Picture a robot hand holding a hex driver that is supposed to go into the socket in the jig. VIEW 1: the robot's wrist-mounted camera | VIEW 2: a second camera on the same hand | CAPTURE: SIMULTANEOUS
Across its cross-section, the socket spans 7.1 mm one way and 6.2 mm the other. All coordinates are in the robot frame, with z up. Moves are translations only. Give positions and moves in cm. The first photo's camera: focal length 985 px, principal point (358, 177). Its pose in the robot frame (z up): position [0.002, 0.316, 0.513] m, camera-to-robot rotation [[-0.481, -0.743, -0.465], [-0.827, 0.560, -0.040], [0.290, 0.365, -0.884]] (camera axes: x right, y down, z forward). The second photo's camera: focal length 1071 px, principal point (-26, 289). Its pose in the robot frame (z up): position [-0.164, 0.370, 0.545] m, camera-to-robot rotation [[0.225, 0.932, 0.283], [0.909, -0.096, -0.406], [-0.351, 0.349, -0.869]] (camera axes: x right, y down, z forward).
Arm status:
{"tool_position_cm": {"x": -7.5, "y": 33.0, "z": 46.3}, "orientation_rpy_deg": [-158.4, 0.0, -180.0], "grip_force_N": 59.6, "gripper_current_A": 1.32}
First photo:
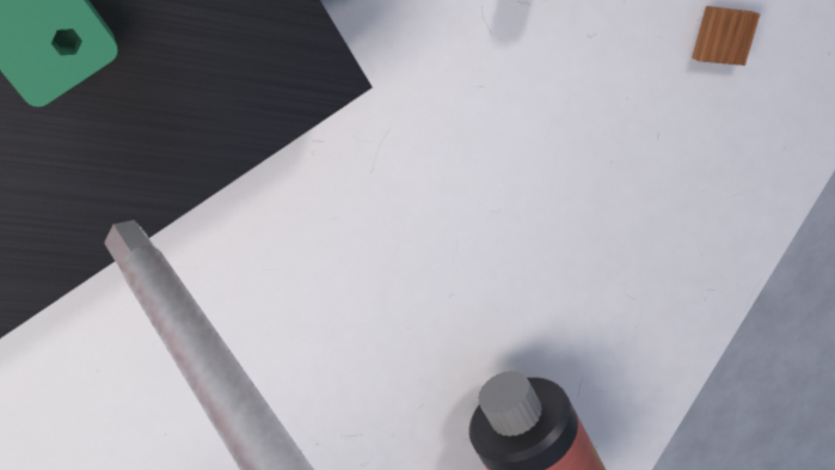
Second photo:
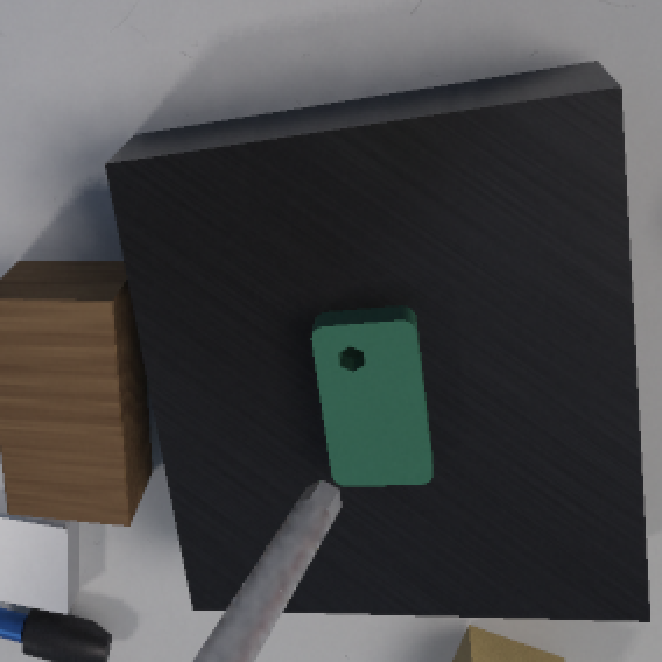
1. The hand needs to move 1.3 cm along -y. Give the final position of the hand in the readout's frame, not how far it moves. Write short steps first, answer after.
Now at {"x": -7.5, "y": 33.0, "z": 46.3}
Move by {"x": 0.0, "y": -1.3, "z": 0.0}
x: -7.5 + 0.0 = -7.5
y: 33.0 - 1.3 = 31.7
z: 46.3 + 0.0 = 46.3
Final answer: {"x": -7.5, "y": 31.7, "z": 46.3}
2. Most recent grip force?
59.6 N
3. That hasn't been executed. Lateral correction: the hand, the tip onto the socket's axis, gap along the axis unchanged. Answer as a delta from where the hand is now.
{"x": 1.2, "y": -0.1, "z": 0.0}
